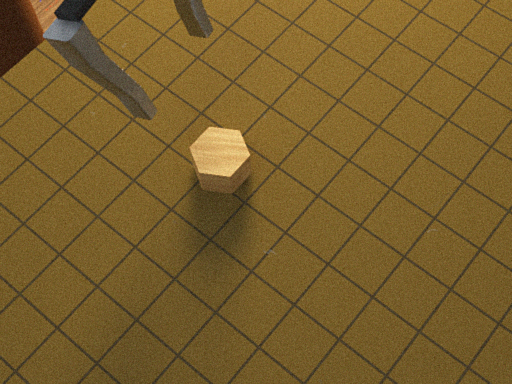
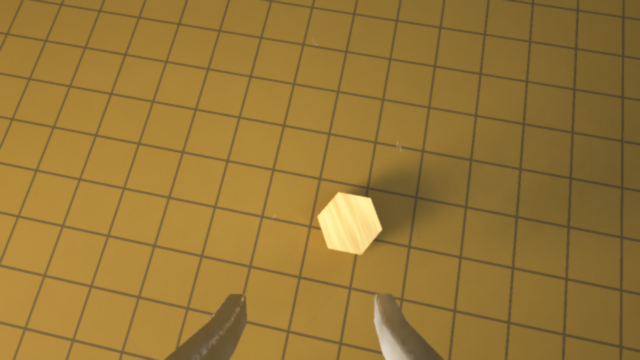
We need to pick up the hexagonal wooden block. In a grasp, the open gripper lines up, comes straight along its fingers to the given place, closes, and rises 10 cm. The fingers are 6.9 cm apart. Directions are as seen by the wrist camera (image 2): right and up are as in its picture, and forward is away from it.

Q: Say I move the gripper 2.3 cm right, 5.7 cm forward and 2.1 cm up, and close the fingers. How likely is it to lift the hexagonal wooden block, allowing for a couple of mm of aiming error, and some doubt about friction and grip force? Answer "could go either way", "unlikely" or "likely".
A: could go either way
